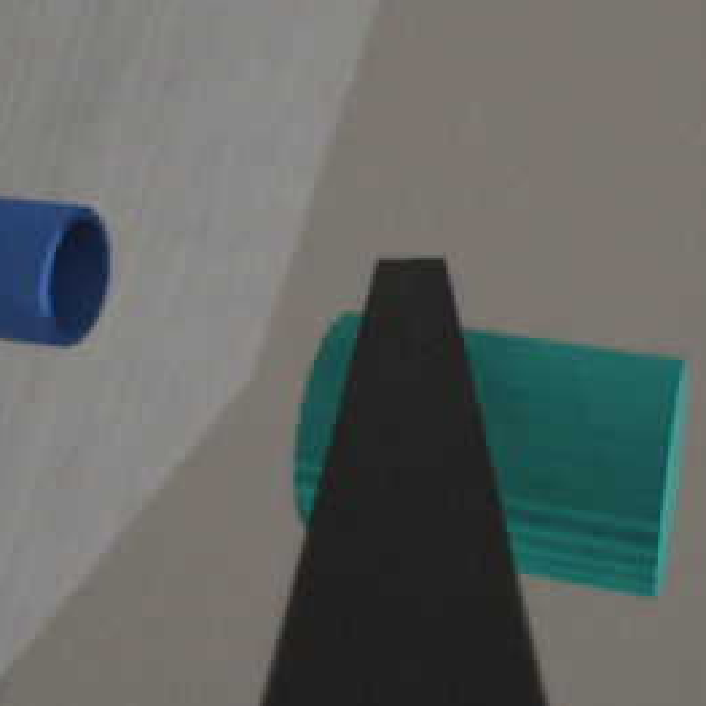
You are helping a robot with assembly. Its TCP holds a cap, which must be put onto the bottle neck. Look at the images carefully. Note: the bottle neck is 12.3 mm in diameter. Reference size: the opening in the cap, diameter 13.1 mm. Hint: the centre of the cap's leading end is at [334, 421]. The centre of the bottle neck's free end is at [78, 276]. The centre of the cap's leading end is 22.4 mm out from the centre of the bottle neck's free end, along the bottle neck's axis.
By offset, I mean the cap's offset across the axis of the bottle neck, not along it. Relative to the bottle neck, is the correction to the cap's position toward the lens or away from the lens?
Toward the lens
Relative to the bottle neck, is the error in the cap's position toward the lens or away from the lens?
Away from the lens
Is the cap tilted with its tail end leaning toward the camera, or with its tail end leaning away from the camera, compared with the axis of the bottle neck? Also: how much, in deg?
toward, 2°
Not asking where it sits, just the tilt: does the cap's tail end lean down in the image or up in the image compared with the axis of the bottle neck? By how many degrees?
down, 2°
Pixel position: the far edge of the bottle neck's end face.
[110, 283]
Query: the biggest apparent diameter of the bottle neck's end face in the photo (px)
143 px
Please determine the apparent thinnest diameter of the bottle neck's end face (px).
67 px
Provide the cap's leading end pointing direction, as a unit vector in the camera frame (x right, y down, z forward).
[-0.96, -0.11, 0.24]
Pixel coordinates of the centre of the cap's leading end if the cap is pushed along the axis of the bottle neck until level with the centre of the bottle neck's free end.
[94, 390]
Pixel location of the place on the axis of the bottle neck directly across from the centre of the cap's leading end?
[328, 303]
